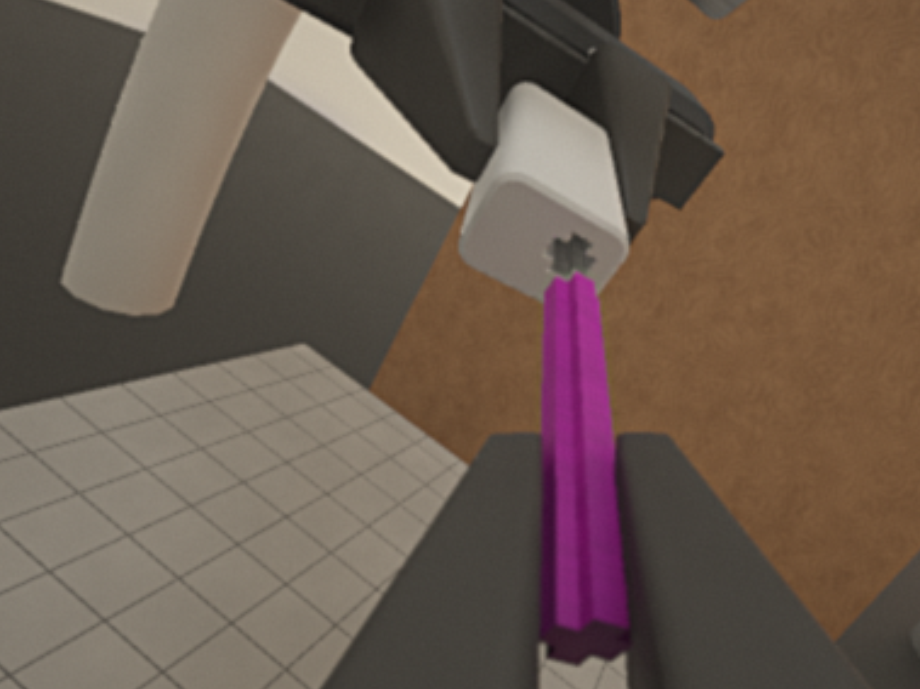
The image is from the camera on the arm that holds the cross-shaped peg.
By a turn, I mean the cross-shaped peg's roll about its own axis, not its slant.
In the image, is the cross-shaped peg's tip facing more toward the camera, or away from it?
away

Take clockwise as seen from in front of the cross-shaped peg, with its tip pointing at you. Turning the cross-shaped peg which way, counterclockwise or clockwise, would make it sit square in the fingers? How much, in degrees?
clockwise, 31°

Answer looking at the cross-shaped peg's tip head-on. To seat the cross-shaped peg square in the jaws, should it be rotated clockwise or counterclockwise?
clockwise
